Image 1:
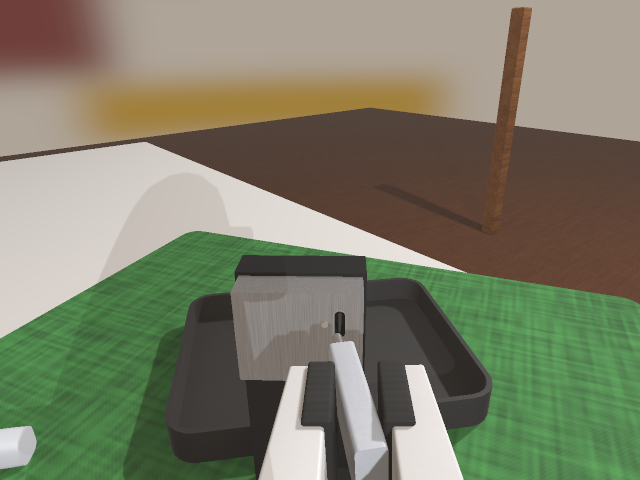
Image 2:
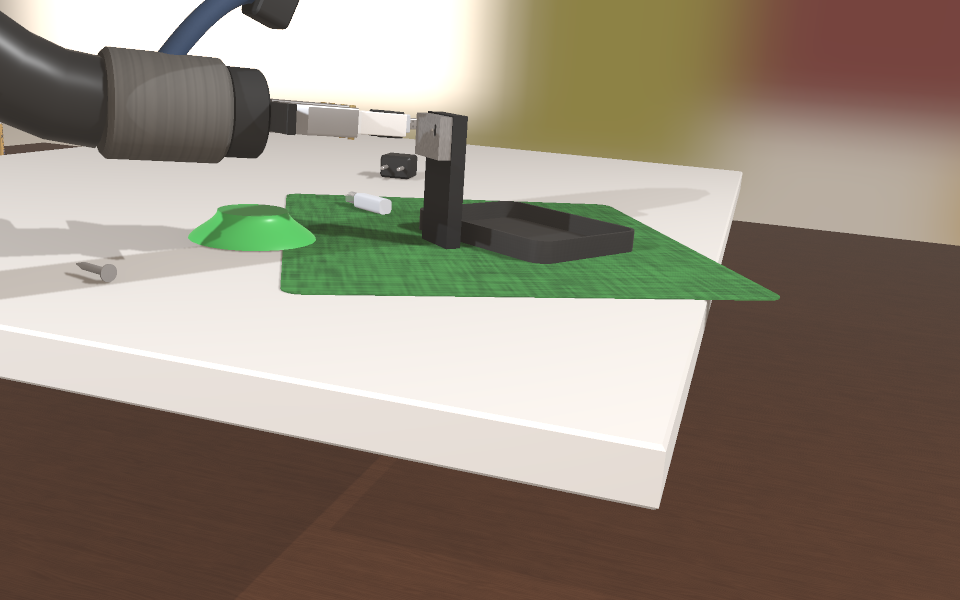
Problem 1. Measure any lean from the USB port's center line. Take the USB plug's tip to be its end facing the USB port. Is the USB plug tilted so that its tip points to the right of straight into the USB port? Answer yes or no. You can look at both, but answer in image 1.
no
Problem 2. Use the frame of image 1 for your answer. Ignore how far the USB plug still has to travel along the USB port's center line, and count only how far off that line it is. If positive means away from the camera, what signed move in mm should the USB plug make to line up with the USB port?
+4.4 mm
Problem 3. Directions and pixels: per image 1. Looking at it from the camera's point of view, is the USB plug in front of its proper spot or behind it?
front
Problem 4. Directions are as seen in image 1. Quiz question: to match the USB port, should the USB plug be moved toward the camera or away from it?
Away from it
